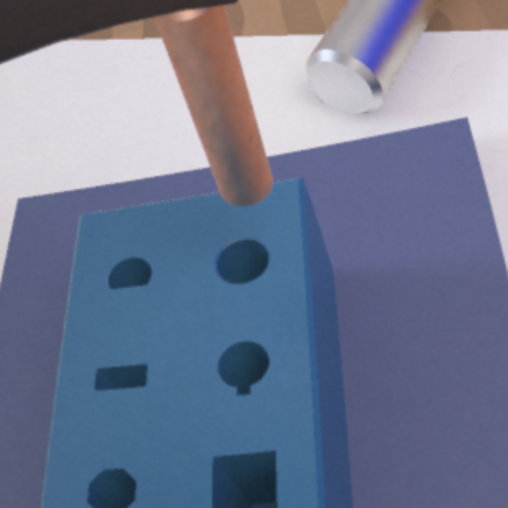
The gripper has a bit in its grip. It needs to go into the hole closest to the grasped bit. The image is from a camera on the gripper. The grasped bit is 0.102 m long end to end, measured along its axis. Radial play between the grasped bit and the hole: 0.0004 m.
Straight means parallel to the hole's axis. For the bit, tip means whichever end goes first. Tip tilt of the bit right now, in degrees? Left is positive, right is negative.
+2°
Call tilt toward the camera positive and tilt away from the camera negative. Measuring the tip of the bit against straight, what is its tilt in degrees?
-9°
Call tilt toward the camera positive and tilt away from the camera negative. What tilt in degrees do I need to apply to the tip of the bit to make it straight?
+9°
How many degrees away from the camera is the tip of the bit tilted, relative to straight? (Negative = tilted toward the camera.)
9°
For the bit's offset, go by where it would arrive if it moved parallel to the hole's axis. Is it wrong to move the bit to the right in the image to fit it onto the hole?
Yes
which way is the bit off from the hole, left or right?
right
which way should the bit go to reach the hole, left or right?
left
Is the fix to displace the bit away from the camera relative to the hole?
Yes
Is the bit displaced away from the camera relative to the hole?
No
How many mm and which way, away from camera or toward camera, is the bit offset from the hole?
2.0 mm toward the camera.
